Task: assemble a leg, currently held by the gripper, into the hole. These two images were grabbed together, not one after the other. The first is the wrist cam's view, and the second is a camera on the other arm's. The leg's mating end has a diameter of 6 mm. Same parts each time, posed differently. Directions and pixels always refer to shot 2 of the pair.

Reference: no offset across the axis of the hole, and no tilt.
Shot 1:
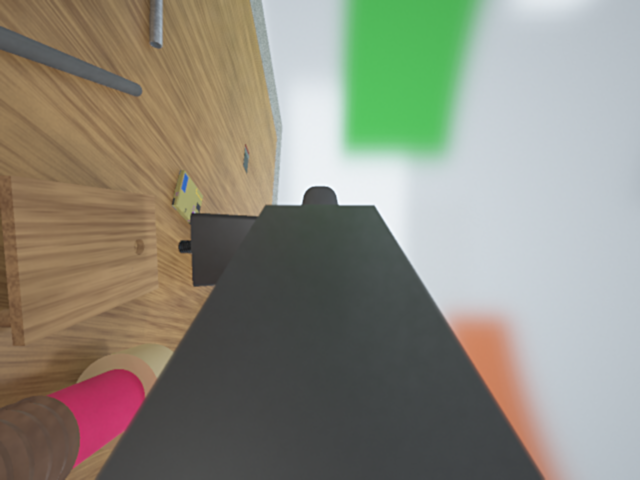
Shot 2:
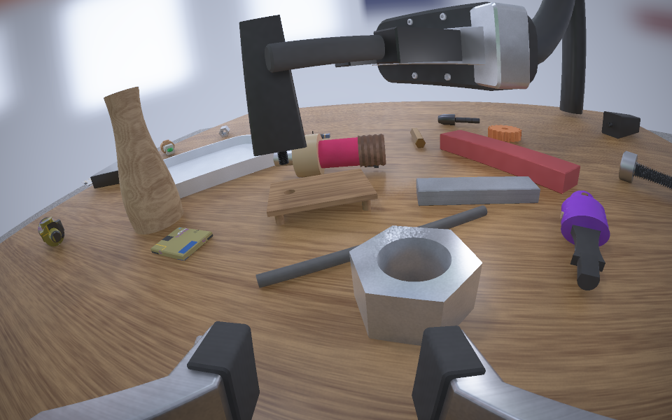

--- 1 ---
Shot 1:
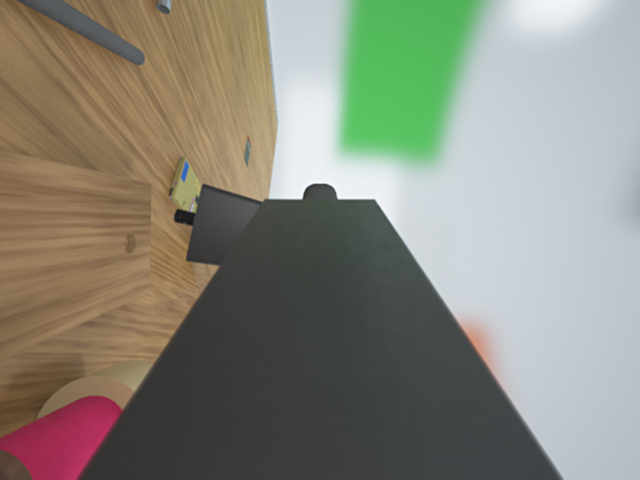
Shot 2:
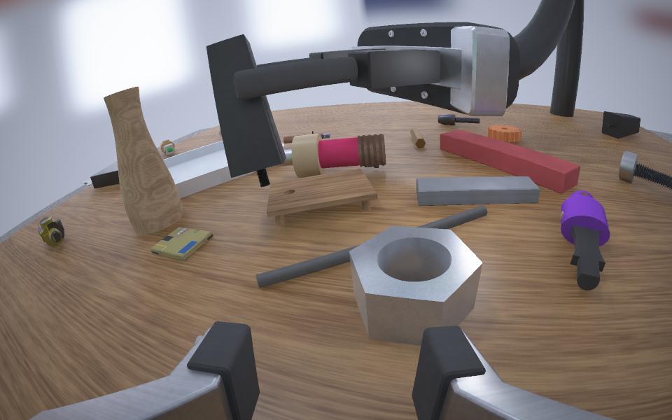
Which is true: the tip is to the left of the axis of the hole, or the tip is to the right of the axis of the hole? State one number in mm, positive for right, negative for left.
-12.8

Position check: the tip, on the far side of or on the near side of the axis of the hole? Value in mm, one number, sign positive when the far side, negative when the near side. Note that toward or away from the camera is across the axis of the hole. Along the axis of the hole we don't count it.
-9.5

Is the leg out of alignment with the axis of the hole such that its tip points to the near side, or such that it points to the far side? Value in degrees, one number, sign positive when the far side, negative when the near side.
-10

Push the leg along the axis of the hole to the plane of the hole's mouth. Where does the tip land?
[269, 202]

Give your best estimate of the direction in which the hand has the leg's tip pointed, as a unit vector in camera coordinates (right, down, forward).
[0.23, 0.93, 0.30]

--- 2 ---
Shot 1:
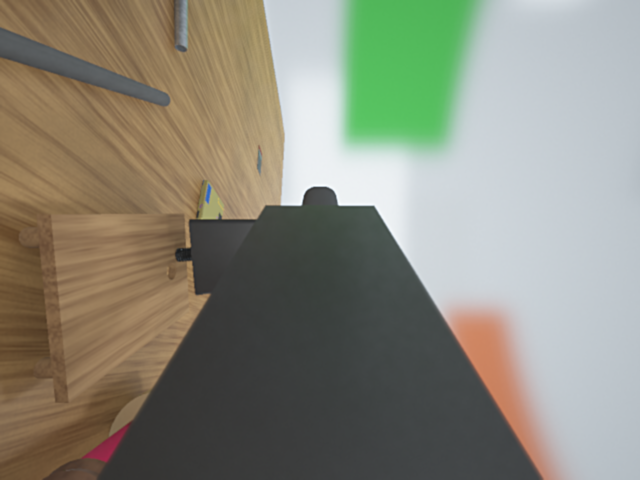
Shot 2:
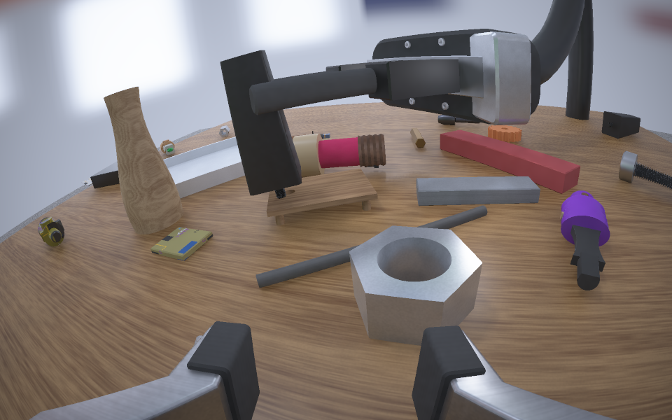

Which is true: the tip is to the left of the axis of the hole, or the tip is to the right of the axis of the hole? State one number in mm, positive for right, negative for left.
-5.0

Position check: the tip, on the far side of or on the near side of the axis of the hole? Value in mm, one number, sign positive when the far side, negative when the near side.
-5.3

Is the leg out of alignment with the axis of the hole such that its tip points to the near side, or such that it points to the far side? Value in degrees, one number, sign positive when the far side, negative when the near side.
3

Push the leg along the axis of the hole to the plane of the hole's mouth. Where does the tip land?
[281, 196]

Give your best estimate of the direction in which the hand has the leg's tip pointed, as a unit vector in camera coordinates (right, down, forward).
[0.18, 0.85, 0.50]

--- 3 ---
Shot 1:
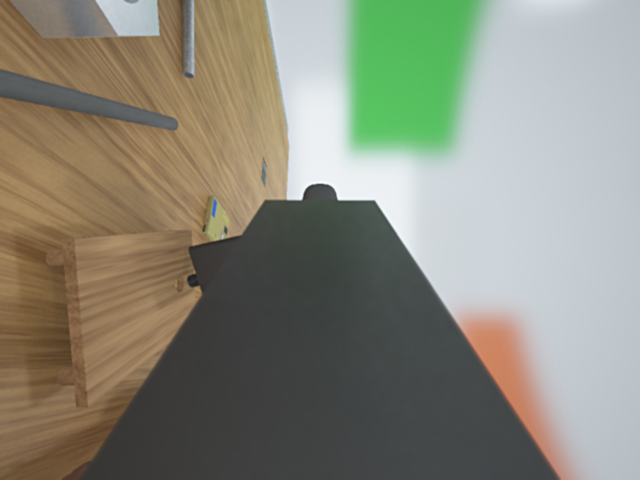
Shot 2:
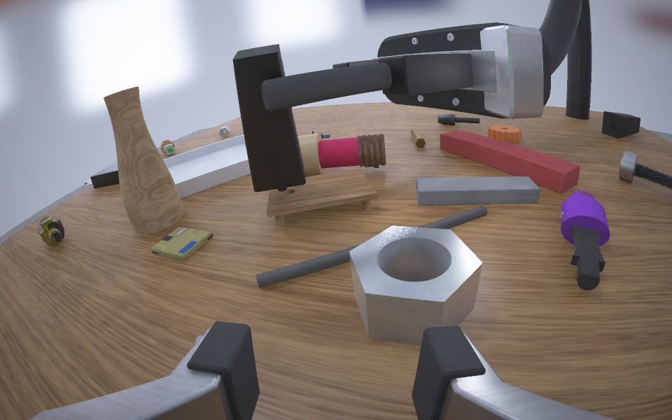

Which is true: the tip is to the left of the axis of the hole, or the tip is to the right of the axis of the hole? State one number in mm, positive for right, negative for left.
-3.7

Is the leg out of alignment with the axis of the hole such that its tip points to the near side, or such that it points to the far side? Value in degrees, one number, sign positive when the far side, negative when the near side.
15

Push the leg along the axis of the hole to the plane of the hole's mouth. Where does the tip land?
[283, 193]

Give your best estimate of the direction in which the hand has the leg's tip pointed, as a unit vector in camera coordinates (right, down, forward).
[0.06, 0.75, 0.66]

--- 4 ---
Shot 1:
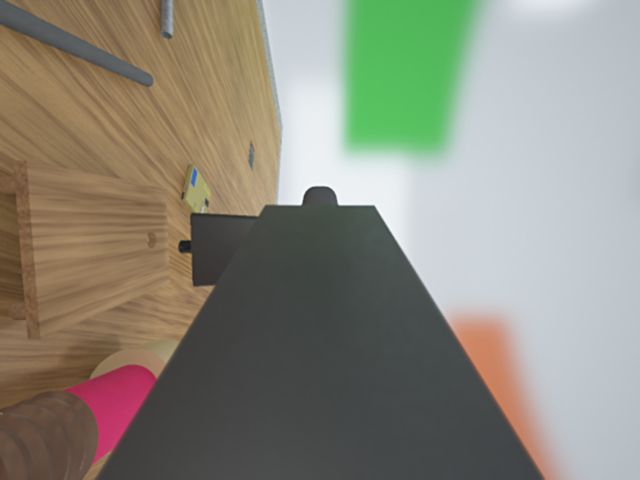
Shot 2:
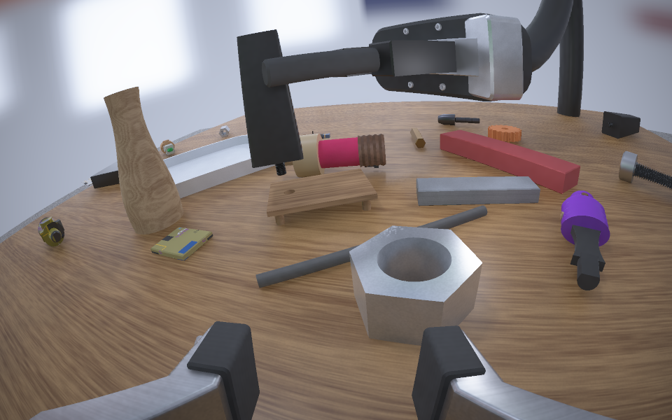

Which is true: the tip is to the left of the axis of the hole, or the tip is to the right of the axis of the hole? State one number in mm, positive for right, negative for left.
-2.5

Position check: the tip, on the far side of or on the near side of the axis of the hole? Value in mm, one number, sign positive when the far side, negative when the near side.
3.3

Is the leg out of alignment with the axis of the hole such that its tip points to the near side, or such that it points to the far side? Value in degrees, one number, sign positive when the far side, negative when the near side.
0

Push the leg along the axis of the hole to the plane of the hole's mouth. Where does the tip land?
[285, 190]

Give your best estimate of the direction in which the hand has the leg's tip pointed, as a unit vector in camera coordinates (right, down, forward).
[0.12, 0.89, 0.45]
